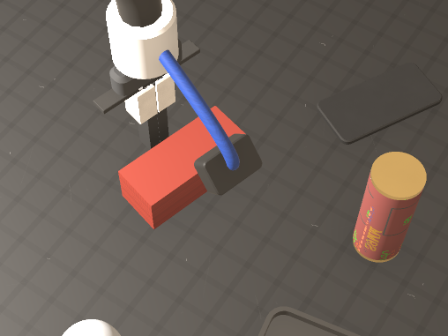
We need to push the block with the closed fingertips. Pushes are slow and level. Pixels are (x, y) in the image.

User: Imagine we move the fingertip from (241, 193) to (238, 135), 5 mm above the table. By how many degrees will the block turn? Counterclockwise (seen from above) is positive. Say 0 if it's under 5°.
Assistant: 27
